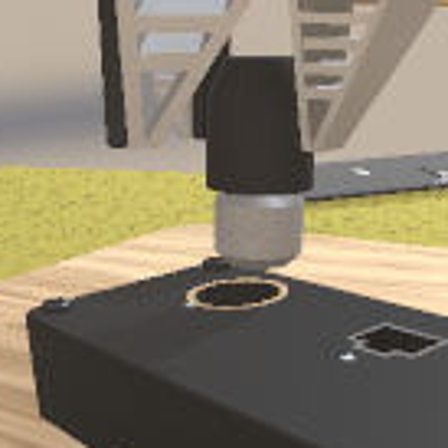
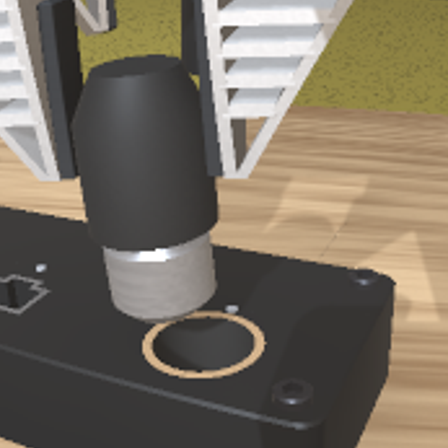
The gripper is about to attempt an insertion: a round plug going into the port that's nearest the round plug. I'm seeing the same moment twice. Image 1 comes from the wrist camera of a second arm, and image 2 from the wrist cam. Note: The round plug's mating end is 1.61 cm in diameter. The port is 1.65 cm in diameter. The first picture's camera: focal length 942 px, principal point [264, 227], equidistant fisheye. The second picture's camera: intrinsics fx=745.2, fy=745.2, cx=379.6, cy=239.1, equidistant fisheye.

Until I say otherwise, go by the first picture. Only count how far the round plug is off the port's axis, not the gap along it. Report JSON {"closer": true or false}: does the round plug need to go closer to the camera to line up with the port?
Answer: {"closer": false}

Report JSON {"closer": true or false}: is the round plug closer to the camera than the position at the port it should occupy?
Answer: {"closer": true}

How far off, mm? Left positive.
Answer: -4.4 mm

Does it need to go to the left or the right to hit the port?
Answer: left

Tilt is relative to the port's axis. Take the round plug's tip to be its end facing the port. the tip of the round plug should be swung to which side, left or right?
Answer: right
